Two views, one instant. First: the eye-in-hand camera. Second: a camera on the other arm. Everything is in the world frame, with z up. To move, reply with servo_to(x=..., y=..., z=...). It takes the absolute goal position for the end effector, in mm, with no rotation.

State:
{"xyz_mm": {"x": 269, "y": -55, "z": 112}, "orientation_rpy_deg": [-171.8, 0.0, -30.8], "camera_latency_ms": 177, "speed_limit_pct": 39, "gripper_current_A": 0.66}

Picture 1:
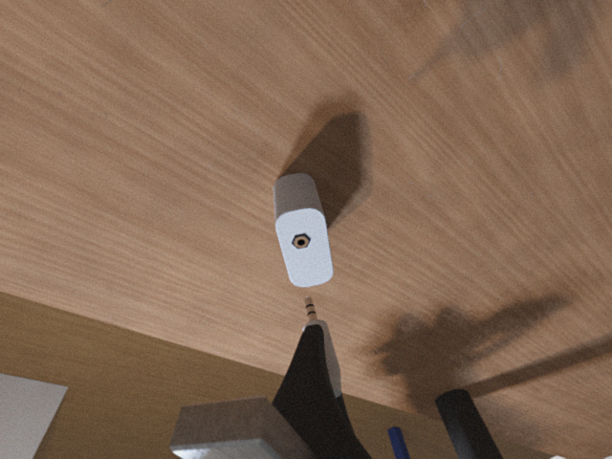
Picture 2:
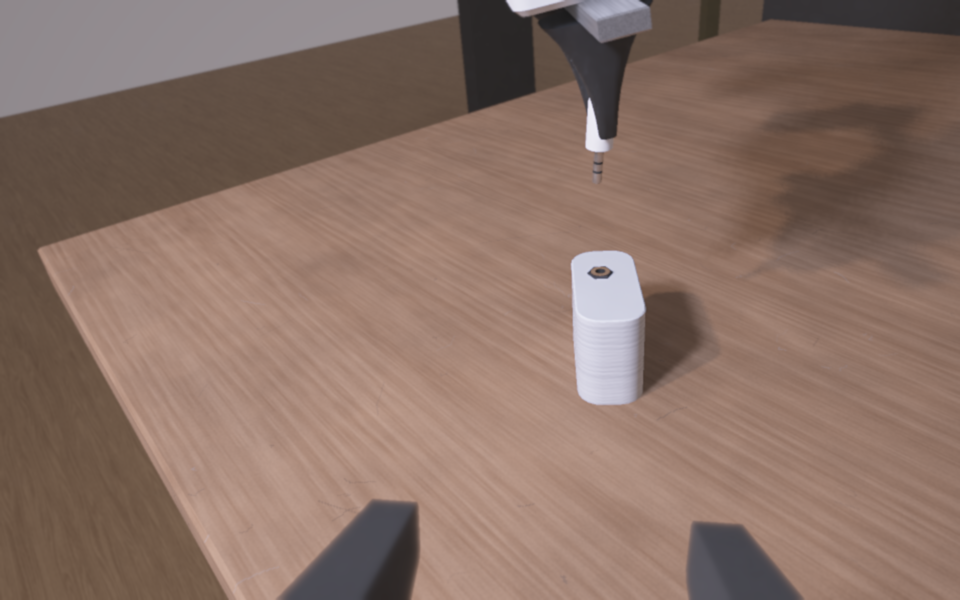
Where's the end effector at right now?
{"x": 269, "y": -55, "z": 112}

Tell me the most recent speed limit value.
39%

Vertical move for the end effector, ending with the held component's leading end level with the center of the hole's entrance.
servo_to(x=269, y=-55, z=75)
